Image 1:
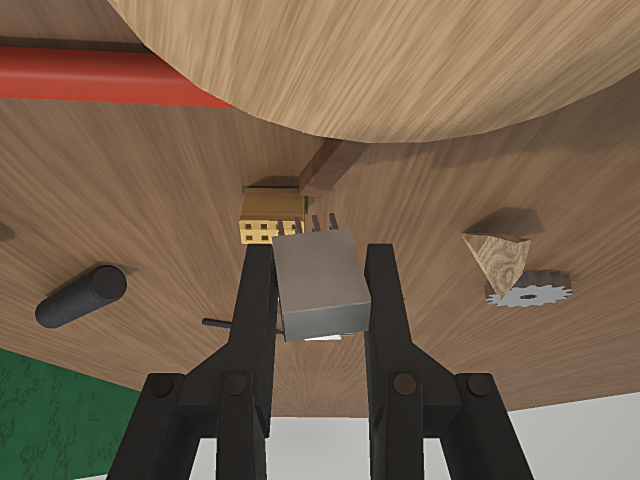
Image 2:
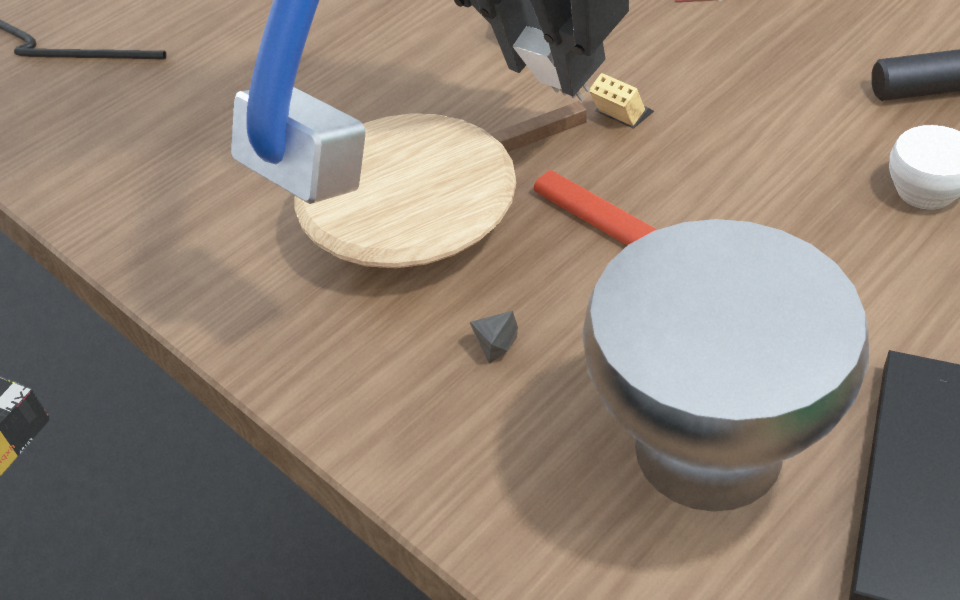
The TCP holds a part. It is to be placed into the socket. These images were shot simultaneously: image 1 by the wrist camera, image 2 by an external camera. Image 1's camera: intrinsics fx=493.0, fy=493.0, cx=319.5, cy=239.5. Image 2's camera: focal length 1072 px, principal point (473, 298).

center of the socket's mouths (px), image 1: (272, 232)
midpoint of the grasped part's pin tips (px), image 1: (305, 224)
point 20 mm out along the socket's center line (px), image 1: (267, 278)
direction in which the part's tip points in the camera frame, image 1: [-0.16, -0.66, 0.73]
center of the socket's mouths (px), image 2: (612, 89)
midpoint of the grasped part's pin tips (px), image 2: (572, 90)
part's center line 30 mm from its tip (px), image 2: (543, 50)
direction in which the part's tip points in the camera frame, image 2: [0.49, 0.43, 0.76]
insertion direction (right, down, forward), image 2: [0.35, 0.38, 0.85]
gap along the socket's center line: 9.3 mm
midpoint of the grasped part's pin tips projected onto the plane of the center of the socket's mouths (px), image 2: (578, 101)
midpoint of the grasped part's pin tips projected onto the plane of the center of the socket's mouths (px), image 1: (306, 204)
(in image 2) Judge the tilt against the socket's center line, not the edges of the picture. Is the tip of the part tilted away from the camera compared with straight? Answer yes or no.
no
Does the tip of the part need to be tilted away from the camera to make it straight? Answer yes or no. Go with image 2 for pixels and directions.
yes
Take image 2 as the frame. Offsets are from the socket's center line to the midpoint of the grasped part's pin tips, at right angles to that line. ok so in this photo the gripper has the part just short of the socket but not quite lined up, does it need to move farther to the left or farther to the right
farther to the right
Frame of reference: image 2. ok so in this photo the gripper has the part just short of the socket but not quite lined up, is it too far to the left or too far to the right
too far to the left
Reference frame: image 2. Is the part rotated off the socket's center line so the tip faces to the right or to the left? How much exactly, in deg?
right, 7 degrees
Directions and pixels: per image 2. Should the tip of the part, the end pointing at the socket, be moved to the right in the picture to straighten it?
No
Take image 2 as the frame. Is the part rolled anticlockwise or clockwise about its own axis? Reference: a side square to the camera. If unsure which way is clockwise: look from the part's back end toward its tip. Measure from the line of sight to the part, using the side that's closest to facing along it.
anticlockwise
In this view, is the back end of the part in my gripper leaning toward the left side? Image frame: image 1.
No
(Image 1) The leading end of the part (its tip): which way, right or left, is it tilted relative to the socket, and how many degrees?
Left, 9°
